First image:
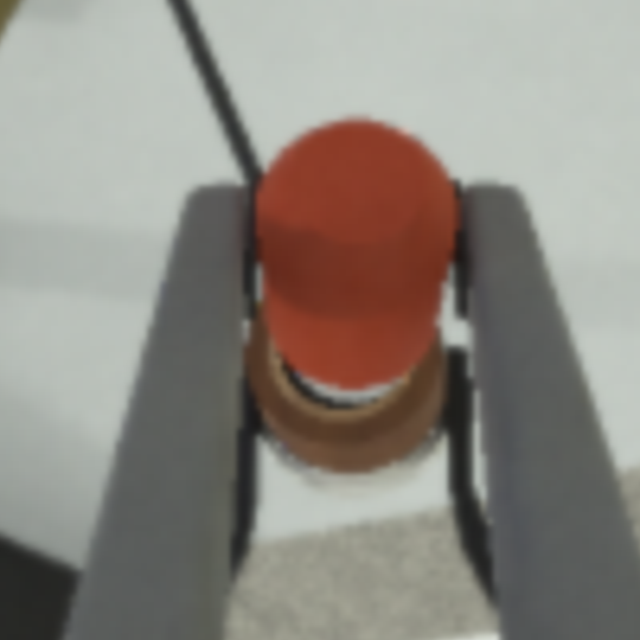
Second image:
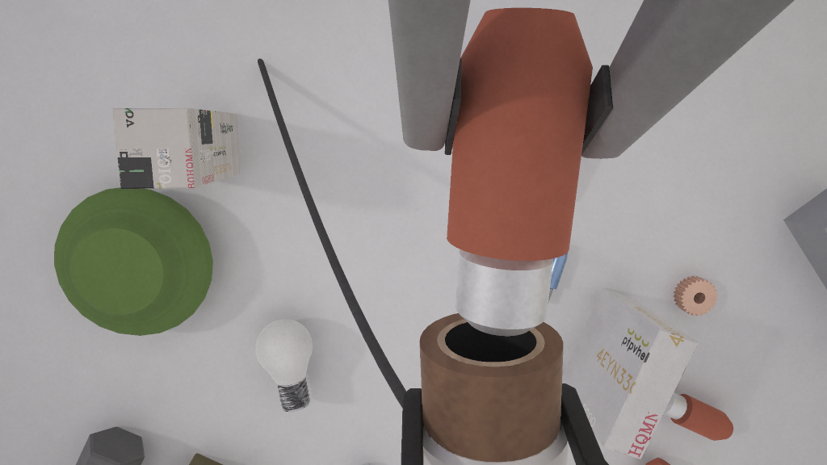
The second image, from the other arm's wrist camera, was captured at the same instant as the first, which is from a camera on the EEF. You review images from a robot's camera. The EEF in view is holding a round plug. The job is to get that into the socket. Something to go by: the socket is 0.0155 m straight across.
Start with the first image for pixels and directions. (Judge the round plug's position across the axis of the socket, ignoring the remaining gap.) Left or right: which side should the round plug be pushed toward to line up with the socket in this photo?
left
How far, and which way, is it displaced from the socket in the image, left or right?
1 mm right
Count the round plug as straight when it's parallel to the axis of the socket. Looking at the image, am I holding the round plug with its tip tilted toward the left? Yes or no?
Yes
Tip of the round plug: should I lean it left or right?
Right.
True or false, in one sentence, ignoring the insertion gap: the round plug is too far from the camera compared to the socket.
False, it is not too far from the camera.
